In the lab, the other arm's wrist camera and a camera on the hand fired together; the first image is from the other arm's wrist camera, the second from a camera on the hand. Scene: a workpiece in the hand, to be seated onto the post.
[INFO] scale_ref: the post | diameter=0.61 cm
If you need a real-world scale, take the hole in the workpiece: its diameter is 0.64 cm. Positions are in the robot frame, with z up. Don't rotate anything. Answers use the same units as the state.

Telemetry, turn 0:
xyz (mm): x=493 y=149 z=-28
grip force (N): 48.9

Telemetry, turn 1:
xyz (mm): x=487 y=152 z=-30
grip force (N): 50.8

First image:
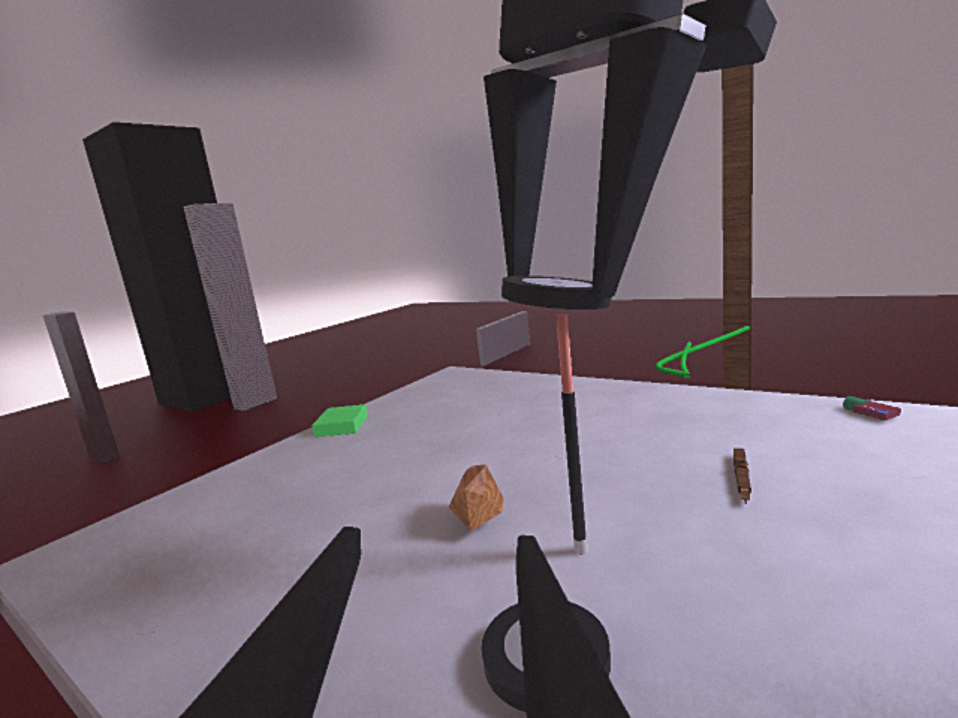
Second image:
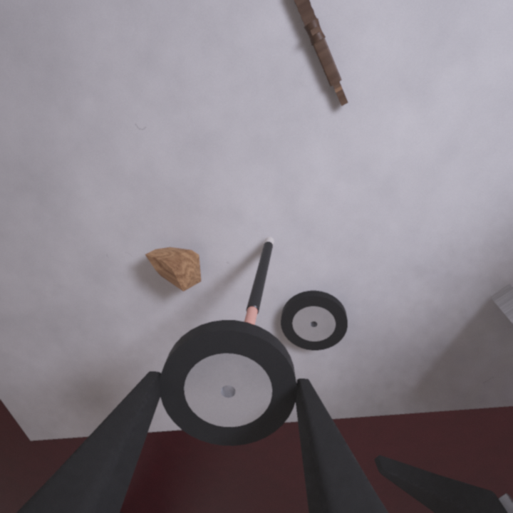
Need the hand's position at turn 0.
x=493 y=149 z=-28

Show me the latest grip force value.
50.8 N

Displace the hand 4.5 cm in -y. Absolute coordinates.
x=487 y=107 z=-30
